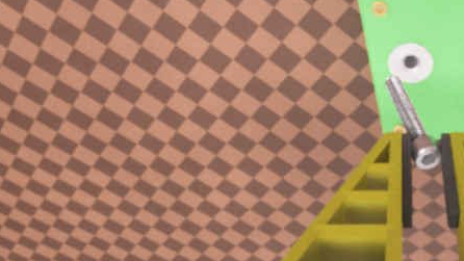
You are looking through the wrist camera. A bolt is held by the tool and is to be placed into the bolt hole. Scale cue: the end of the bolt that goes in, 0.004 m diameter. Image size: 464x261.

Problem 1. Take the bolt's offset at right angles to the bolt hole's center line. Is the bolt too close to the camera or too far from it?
Too close
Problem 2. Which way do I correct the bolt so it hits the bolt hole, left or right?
right
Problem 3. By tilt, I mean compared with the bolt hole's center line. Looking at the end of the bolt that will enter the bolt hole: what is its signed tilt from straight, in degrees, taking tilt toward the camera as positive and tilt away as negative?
2°
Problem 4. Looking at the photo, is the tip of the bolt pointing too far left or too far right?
It's pointing too far left.
